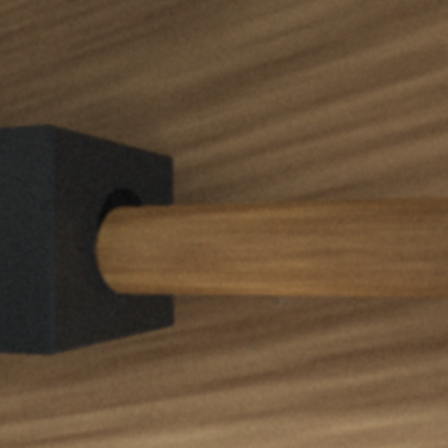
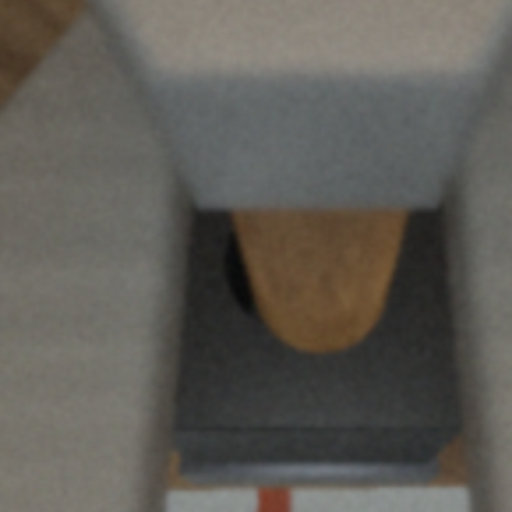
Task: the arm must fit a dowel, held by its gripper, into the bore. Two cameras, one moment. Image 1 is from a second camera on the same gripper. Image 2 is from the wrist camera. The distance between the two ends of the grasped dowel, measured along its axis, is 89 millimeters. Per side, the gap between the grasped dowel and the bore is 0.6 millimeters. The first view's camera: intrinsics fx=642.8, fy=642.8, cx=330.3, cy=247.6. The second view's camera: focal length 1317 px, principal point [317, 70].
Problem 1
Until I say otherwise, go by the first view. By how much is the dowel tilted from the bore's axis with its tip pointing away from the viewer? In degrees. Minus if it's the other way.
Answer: 1
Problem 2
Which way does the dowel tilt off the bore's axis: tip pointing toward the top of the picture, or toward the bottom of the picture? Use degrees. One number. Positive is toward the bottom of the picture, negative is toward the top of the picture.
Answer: 0
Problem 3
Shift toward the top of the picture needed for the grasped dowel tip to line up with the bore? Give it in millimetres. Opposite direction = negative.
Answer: 3
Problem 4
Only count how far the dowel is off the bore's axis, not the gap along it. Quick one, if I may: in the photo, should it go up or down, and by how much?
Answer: Up, 3 mm
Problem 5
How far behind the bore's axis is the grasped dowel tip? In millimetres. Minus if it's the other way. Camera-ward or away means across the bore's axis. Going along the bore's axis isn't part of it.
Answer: -3
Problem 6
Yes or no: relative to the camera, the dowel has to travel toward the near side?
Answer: No
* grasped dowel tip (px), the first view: [115, 250]
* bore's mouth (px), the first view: [125, 233]
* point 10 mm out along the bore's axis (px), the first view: [183, 232]
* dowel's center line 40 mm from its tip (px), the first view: [374, 247]
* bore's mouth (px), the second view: [294, 261]
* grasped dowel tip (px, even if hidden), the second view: [320, 288]
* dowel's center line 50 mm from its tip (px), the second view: [318, 144]
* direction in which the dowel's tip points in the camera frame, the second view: [0.00, 0.34, 0.94]
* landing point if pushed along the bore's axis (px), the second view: [320, 288]
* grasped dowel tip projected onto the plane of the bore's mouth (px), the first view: [114, 250]
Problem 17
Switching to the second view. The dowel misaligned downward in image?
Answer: Yes
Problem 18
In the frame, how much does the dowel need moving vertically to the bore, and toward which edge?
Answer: 3 mm, toward the top edge
